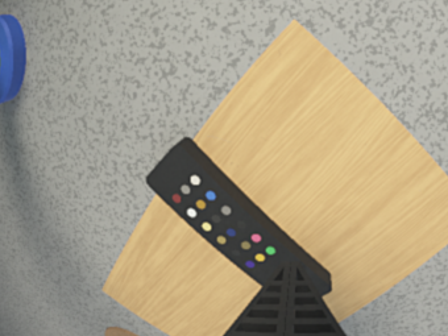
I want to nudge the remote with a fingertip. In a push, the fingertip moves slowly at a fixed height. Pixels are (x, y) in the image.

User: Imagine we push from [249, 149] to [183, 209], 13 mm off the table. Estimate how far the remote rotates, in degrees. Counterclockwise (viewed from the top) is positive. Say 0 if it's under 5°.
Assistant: 27
